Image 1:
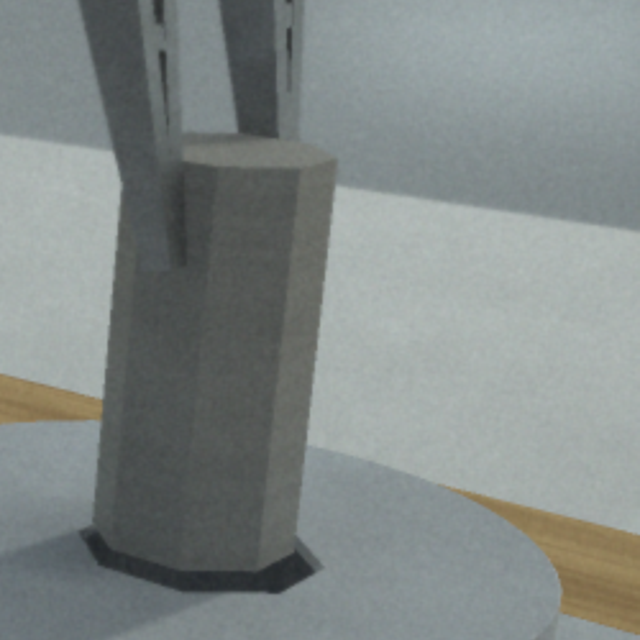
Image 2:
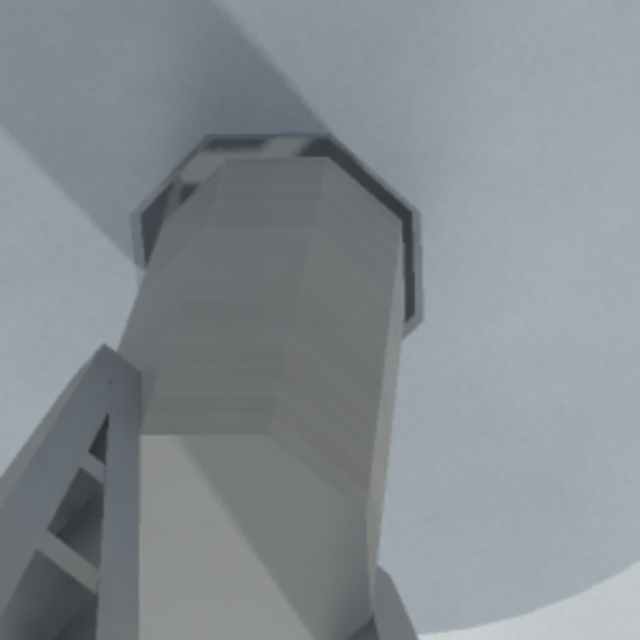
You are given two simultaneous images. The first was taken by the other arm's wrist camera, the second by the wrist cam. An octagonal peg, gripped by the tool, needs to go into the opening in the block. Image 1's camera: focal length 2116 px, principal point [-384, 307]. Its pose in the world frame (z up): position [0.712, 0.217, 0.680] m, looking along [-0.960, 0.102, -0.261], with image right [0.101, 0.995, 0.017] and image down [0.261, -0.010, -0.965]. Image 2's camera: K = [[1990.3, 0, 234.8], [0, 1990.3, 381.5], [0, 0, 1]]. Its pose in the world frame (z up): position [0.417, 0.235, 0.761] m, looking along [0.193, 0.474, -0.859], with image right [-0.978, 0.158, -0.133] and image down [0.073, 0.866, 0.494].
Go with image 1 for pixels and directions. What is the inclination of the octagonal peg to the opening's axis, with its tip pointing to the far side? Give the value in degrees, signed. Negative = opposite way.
-0.5
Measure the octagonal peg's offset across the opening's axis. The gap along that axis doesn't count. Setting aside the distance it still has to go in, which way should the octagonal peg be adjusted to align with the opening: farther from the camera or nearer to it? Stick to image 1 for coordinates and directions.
Nearer
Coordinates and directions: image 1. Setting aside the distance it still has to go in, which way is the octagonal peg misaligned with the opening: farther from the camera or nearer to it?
Farther
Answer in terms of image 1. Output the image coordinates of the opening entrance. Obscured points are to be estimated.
[198, 549]
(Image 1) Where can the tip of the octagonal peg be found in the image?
[191, 536]
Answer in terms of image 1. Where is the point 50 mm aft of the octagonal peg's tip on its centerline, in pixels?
[227, 176]
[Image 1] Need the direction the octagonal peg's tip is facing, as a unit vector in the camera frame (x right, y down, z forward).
[-0.02, 0.97, 0.25]
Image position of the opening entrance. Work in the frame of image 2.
[277, 268]
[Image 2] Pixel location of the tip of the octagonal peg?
[284, 267]
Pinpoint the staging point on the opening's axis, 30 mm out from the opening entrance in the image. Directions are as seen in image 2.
[239, 413]
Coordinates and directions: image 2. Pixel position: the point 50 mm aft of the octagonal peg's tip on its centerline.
[221, 540]
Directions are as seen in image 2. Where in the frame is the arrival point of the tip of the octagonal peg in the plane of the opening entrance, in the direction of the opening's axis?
[285, 261]
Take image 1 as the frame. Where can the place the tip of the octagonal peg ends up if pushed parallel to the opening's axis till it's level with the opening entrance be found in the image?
[190, 546]
